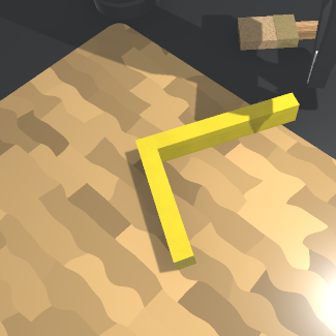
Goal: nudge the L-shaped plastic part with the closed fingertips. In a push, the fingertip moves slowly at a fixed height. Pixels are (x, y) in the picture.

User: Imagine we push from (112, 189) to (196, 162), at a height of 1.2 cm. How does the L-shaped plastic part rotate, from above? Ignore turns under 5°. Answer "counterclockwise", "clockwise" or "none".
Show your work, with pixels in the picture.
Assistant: In the picture, it goes mostly right.
The center of mass is at (200, 158).
The push's line passes through the center of mass.
Pushing right, through the center of mass, slides it with almost no turn.
Answer: none
